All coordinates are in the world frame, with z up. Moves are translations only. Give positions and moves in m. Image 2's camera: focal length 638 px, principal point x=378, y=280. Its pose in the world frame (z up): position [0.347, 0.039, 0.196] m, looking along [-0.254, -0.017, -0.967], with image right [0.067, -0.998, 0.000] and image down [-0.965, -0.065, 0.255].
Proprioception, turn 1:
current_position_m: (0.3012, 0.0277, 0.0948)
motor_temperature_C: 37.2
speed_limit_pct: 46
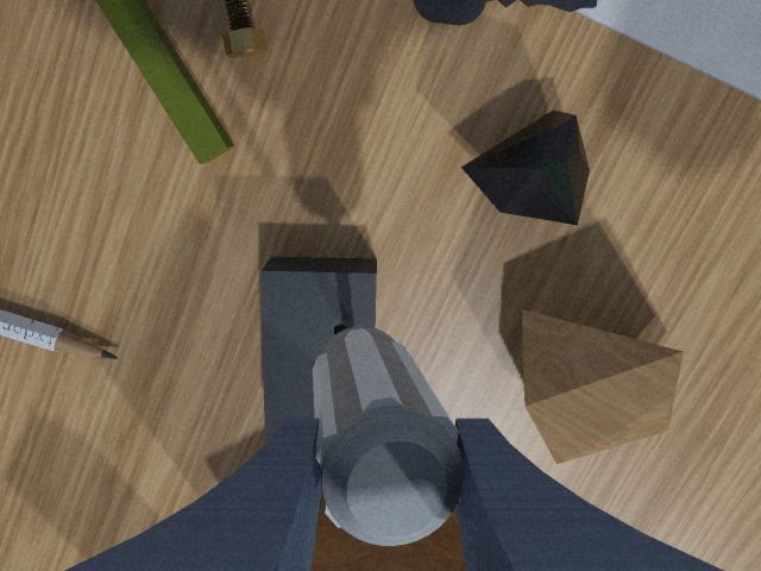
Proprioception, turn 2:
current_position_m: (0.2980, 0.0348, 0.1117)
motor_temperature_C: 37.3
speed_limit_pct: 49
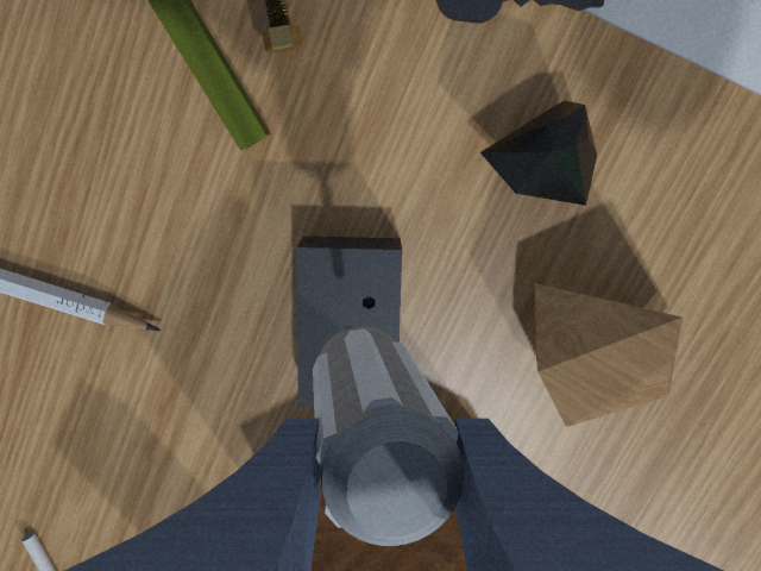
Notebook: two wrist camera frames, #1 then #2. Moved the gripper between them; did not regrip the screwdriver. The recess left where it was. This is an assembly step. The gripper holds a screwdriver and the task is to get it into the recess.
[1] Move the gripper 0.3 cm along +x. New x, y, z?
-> (0.3010, 0.0348, 0.1117)
